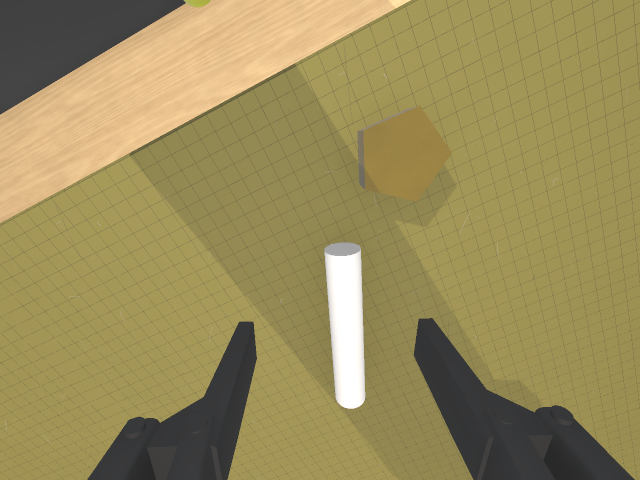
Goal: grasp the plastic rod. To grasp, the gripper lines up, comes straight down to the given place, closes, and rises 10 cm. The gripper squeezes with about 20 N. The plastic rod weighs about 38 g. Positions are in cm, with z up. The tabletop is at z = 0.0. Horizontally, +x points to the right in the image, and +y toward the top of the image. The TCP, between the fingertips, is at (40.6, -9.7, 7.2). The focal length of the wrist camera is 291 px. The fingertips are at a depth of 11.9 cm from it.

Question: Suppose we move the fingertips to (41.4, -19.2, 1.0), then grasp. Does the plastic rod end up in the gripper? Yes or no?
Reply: Yes
